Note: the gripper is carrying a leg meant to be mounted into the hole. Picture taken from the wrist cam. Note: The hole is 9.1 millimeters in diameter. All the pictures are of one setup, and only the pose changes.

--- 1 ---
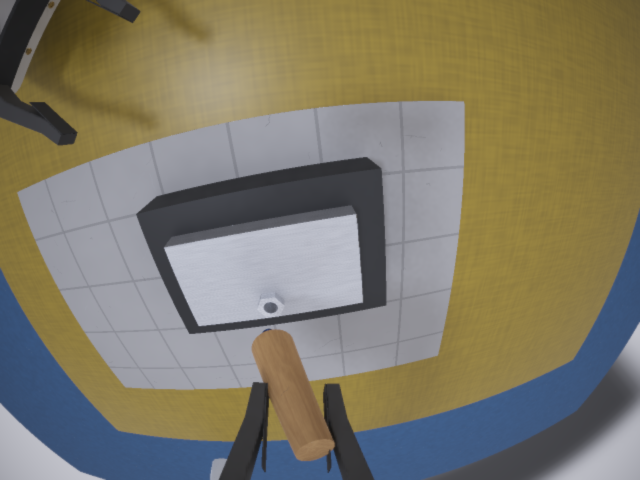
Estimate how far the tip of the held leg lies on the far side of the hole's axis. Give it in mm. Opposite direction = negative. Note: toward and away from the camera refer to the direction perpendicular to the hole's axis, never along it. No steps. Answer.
+1
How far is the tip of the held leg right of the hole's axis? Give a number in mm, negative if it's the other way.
-1
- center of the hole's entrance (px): [270, 307]
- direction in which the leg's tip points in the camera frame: [-0.35, -0.31, 0.88]

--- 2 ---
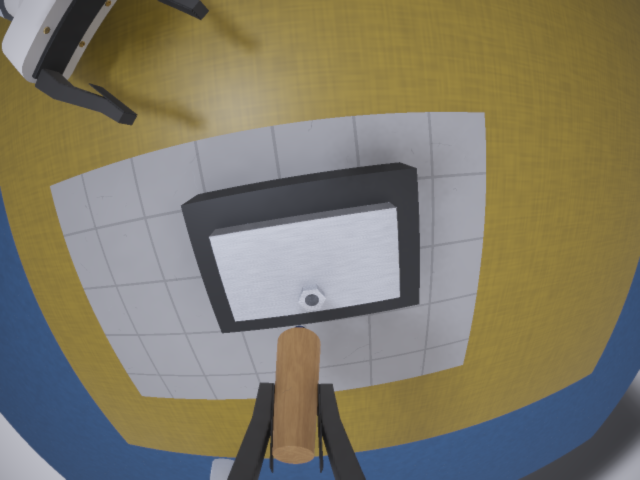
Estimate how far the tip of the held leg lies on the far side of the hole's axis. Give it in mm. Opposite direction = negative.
+5
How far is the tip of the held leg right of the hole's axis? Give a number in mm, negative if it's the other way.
-8
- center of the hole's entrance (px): [311, 300]
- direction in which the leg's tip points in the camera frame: [-0.02, -0.35, 0.94]

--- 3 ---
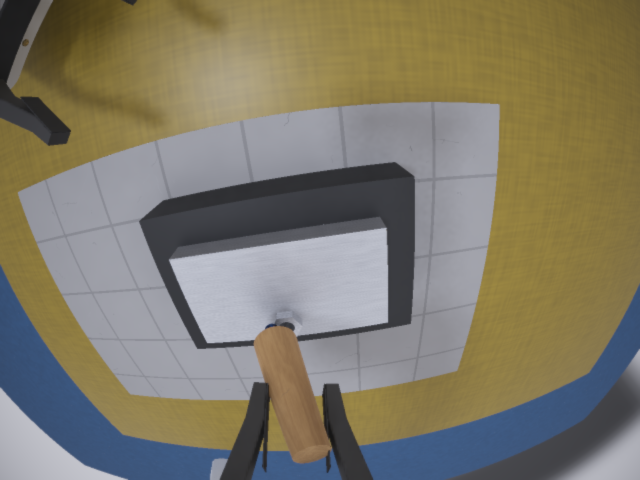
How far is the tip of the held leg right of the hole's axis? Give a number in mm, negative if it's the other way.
-9
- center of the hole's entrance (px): [287, 327]
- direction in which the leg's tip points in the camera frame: [-0.31, -0.39, 0.87]

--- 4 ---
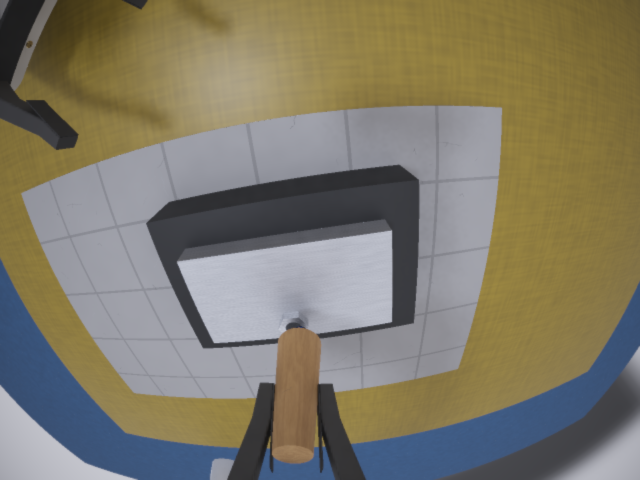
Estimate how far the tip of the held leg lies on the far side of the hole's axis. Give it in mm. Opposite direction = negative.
0
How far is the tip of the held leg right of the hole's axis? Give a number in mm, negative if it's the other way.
+4
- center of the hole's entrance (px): [293, 328]
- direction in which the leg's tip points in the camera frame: [-0.01, -0.34, 0.94]

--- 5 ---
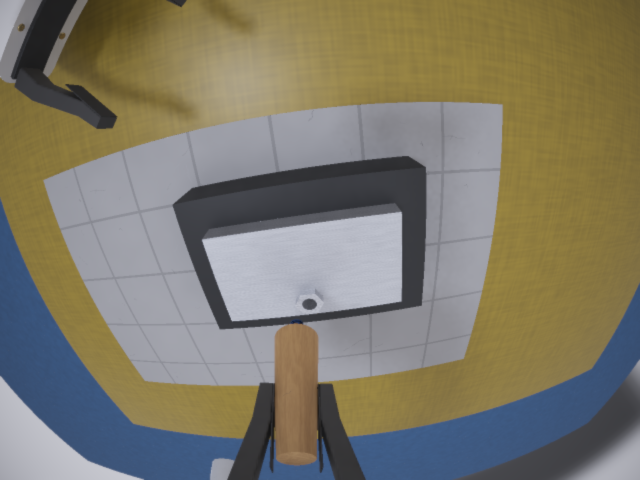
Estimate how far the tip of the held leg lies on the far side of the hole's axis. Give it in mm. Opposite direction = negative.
-1
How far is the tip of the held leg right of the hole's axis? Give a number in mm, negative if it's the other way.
-7
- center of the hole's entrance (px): [309, 304]
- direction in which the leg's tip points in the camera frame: [-0.05, -0.45, 0.89]

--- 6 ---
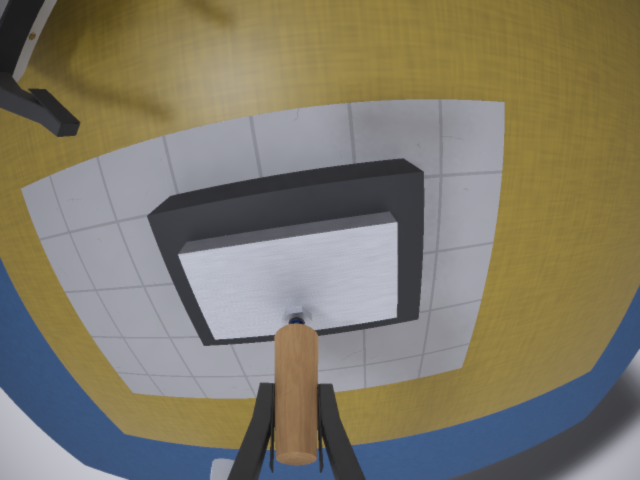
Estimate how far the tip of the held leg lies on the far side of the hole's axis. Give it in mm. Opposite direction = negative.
0
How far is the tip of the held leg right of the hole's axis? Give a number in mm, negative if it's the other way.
0
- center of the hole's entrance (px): [296, 323]
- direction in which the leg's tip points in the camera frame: [-0.05, -0.45, 0.89]

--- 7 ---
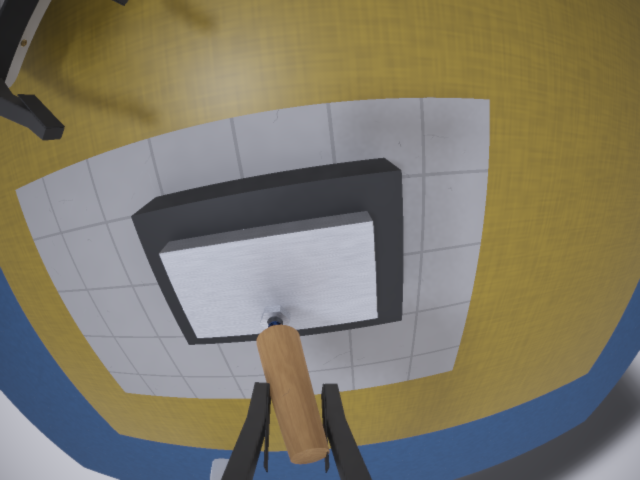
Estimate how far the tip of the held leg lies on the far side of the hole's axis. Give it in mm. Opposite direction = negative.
+1
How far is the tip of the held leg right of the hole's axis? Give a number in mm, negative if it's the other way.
0
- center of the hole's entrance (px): [275, 322]
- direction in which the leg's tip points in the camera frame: [-0.27, -0.43, 0.86]

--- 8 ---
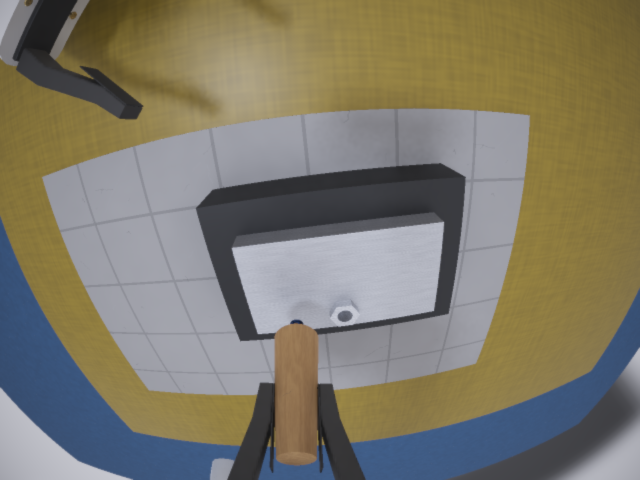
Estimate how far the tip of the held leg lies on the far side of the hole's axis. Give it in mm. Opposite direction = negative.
-3
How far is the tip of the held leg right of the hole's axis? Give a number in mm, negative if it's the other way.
-28
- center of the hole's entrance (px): [345, 316]
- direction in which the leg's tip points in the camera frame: [-0.05, -0.45, 0.89]
